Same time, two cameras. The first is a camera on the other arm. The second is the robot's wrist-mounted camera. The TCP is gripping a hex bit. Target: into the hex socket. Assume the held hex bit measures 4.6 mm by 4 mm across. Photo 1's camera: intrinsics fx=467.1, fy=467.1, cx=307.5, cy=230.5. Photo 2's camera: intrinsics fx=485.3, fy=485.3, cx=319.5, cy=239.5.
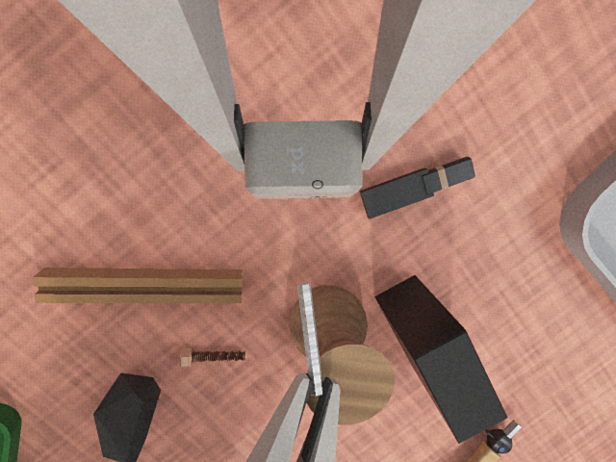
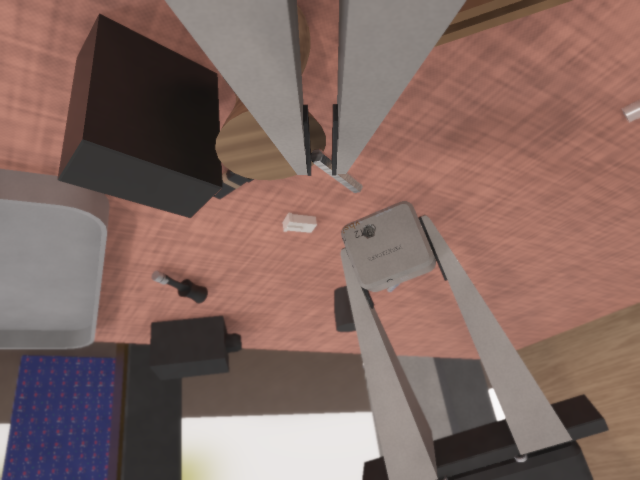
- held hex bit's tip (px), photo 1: (303, 283)
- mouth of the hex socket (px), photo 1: (317, 197)
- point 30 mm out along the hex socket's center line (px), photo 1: (319, 293)
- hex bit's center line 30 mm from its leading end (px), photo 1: (314, 372)
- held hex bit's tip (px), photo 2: (357, 187)
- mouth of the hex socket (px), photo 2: (368, 231)
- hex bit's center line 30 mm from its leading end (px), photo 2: (325, 162)
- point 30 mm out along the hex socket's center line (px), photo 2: (352, 214)
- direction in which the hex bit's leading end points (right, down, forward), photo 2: [0.39, 0.15, 0.91]
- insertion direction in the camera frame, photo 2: [0.29, 0.17, 0.94]
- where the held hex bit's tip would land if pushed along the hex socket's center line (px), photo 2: (371, 206)
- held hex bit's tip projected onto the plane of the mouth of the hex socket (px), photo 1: (302, 199)
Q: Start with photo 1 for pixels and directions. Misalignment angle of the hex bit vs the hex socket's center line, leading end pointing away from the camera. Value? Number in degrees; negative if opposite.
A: -1
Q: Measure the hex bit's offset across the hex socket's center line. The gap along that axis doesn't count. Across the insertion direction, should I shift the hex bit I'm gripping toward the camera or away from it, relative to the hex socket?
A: I should shift it toward the camera.
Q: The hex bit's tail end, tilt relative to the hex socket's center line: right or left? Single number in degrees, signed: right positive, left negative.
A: 6
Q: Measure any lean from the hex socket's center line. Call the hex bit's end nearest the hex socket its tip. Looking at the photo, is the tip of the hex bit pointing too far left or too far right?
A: It's pointing too far left.
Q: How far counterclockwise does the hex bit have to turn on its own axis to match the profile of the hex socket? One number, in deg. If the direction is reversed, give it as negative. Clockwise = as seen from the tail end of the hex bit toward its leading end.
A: 17
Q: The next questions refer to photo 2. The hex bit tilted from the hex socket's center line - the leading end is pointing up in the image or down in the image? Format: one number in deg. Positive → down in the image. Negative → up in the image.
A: -1
